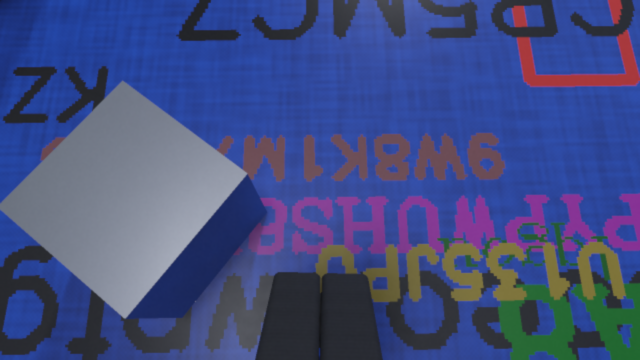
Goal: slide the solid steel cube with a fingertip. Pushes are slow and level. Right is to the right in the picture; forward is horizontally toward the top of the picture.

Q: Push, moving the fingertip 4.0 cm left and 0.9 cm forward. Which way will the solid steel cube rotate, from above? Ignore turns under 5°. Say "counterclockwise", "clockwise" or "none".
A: clockwise

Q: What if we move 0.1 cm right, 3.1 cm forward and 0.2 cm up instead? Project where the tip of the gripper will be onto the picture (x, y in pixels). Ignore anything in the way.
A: (324, 184)
